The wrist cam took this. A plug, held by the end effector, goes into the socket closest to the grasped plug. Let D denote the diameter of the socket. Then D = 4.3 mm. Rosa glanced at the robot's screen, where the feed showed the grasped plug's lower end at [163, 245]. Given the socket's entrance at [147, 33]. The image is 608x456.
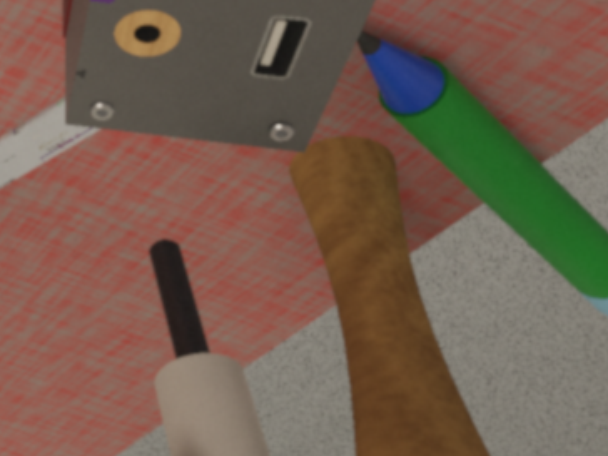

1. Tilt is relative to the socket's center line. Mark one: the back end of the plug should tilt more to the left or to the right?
left
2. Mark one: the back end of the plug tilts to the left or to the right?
right
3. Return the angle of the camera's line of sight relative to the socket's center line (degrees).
45°
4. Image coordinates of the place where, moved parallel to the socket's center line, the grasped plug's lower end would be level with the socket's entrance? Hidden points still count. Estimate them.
[145, 43]
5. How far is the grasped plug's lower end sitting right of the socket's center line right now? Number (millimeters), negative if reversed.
-0.5
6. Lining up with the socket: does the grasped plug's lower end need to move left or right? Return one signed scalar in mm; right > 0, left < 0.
0.5
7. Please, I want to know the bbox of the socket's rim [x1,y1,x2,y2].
[133, 23, 161, 43]
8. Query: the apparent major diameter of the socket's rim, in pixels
28 px
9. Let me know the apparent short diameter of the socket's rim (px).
19 px
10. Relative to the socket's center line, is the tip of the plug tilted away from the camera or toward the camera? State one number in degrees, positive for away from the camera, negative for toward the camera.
3
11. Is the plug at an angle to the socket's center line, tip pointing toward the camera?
No
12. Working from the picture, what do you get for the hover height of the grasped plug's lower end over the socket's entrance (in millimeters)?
36.5 mm
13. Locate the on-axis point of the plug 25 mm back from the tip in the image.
[215, 441]
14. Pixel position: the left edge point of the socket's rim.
[133, 34]
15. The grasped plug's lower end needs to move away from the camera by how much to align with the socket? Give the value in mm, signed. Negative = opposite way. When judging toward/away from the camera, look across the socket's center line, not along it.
-2.3
